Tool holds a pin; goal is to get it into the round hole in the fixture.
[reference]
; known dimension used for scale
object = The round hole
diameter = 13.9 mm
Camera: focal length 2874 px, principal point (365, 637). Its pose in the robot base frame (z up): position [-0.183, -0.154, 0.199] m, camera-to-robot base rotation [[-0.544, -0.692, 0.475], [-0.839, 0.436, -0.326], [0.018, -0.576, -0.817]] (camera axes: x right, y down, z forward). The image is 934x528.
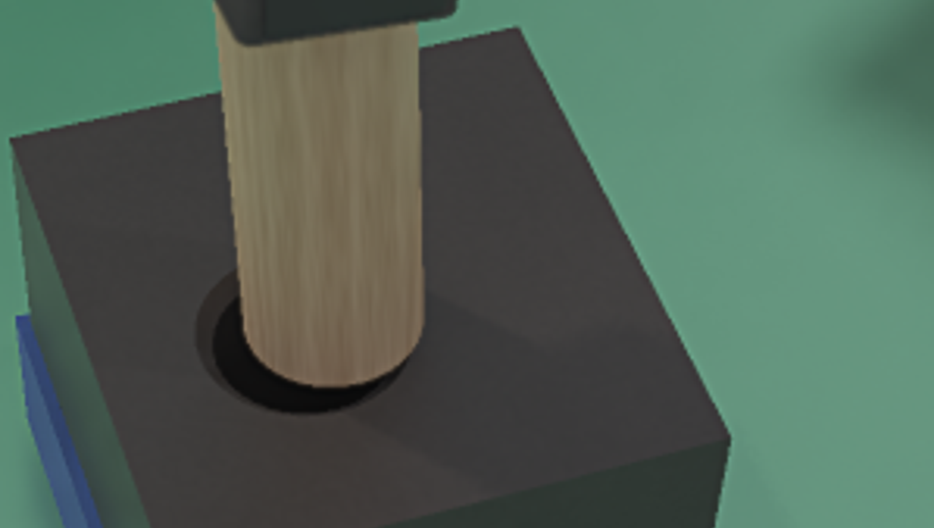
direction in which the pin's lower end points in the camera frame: [0.03, 0.60, 0.80]
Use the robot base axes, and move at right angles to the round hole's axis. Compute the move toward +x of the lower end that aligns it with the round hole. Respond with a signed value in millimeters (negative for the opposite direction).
0.5
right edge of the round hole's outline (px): (396, 332)
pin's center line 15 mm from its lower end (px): (325, 174)
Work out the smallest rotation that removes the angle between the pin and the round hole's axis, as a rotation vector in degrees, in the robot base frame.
[1, -3, 0]
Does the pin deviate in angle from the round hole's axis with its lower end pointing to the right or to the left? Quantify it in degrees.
3° right
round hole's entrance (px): (304, 331)
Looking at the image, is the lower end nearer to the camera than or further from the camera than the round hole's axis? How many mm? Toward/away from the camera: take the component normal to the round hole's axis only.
0.8 mm further
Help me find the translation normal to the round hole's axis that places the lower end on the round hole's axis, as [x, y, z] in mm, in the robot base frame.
[0.5, 2.3, 0.0]
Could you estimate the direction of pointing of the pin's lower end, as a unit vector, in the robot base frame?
[-0.05, -0.03, -1.00]
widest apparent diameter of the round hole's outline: 184 px
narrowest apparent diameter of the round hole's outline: 139 px
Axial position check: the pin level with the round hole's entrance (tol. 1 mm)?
yes
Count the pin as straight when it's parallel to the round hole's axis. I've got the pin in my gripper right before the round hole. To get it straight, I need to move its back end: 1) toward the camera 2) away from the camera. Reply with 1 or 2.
1
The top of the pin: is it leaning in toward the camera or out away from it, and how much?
Out away from the camera, 2 degrees
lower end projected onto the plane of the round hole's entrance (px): (333, 323)
